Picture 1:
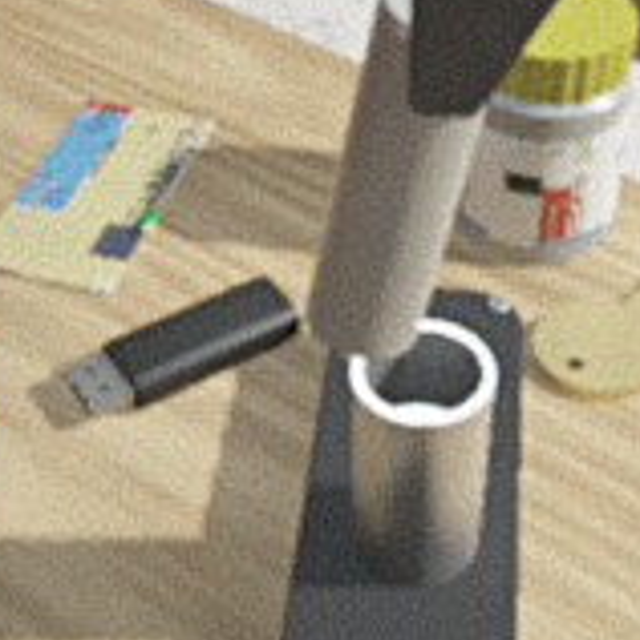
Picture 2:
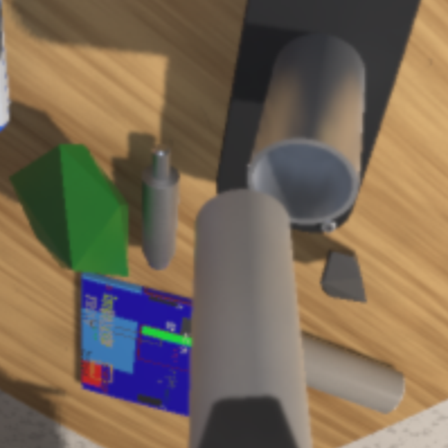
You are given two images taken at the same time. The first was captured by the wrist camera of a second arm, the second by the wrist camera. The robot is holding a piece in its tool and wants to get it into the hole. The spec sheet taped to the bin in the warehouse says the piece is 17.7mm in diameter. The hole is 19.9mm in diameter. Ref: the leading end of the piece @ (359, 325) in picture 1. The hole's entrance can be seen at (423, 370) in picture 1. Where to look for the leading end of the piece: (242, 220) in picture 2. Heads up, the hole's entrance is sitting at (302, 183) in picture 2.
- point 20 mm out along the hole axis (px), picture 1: (428, 277)
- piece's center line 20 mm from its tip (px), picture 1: (386, 225)
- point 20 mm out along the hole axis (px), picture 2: (291, 255)
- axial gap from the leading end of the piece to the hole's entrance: 11.4 mm
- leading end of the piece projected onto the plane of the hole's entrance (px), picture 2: (251, 181)
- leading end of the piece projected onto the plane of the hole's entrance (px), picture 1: (358, 377)
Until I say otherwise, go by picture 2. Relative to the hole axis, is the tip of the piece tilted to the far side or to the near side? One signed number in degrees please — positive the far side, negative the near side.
2.5
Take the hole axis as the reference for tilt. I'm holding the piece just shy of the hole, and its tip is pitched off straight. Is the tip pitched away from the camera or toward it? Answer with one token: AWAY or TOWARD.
AWAY
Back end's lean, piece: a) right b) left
a
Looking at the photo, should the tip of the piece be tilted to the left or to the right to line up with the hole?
To the right.
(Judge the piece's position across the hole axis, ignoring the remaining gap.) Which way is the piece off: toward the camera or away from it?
Away from the camera, 2.2 mm.
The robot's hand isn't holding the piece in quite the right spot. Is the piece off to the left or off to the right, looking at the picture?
It's off to the left.
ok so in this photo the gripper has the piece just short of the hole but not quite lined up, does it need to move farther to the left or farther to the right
farther to the right
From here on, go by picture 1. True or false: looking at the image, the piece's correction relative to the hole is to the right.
True
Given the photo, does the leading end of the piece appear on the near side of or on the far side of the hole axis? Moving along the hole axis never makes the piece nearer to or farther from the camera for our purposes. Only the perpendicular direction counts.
near side
